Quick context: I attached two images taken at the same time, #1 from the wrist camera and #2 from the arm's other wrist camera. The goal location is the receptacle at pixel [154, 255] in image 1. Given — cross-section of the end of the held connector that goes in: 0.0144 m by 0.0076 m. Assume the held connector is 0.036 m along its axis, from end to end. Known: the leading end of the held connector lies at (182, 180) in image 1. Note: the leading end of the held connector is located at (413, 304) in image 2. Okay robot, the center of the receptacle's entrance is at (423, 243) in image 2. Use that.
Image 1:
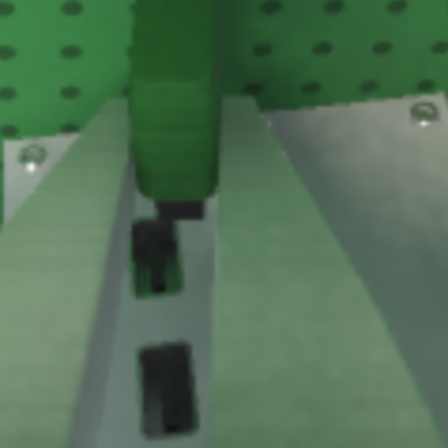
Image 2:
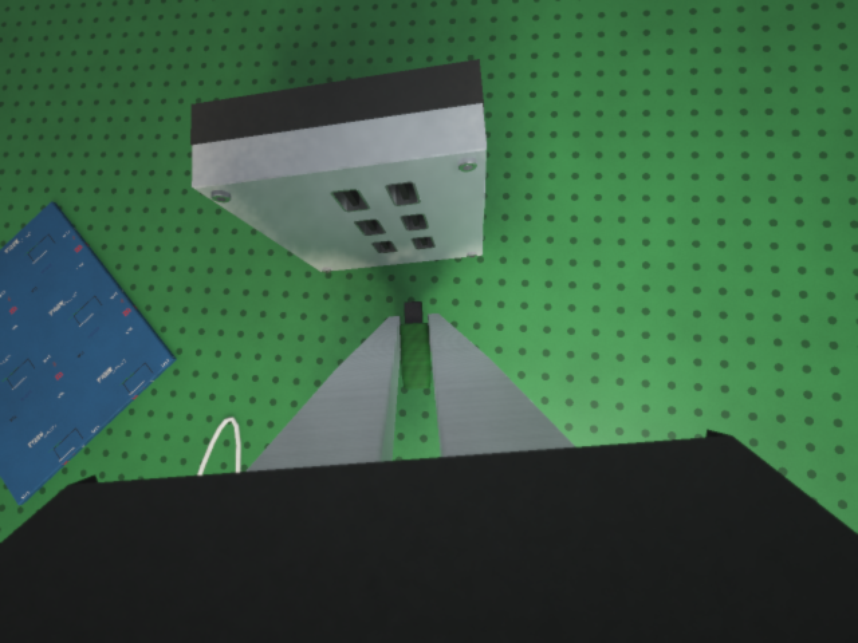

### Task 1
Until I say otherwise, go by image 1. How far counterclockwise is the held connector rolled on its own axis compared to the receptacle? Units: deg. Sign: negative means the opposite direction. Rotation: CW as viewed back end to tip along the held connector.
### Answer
-7
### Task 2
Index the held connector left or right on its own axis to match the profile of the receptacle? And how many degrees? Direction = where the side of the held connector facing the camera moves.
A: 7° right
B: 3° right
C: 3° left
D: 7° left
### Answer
A
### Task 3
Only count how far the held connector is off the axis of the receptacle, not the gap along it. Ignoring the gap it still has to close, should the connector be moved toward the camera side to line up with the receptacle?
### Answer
No
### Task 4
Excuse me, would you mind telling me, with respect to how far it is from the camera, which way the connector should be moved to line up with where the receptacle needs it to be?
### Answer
Farther from the camera
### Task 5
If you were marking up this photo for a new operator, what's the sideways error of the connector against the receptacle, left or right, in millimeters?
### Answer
Right, 5.9 mm
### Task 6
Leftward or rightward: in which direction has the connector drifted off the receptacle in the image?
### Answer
Rightward
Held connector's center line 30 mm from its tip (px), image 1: (174, 58)
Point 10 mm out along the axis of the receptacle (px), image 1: (150, 226)
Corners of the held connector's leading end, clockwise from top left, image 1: (159, 142), (206, 142), (205, 220), (155, 220)
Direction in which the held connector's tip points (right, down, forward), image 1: [-0.01, 0.64, 0.77]
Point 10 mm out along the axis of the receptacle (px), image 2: (425, 264)
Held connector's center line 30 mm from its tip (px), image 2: (416, 374)
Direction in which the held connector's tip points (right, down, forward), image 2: [-0.05, -0.99, 0.14]
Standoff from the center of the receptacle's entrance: 28.4 mm
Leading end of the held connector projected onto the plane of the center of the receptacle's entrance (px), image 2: (409, 241)
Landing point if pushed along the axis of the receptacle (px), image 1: (190, 270)
